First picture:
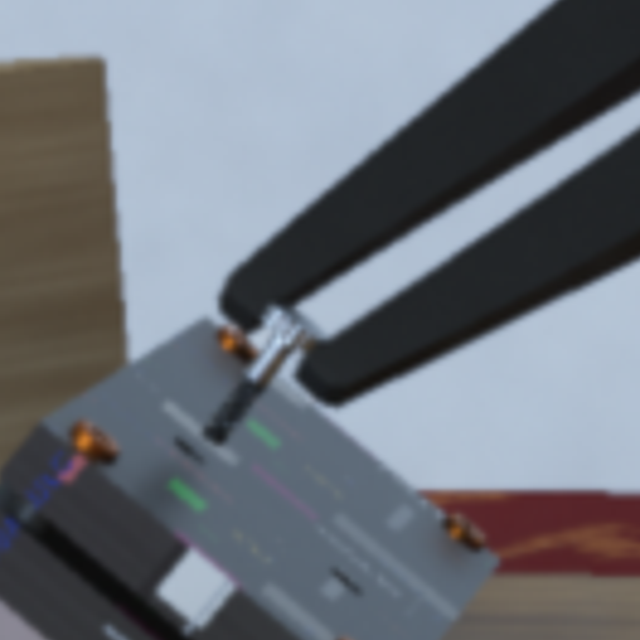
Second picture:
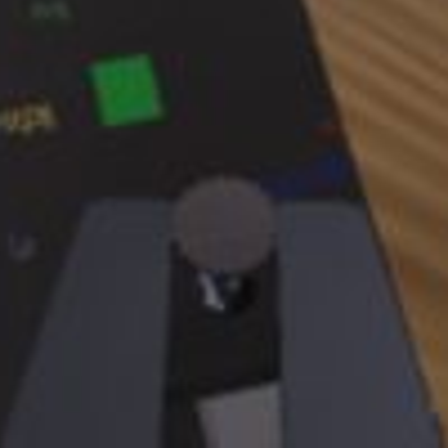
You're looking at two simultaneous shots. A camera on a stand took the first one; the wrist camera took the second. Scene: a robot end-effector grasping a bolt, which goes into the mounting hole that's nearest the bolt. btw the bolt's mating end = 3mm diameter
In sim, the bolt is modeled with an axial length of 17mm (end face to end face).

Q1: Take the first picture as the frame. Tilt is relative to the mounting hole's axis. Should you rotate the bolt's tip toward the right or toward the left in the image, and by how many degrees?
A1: Toward the left, 3°

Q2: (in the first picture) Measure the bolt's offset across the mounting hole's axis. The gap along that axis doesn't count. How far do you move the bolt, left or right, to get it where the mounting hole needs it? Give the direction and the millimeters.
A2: 1.0 mm left

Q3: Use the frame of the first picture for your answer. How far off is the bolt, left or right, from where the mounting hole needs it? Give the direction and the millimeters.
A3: 1.0 mm right

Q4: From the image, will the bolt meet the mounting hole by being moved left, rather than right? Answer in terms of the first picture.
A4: Yes
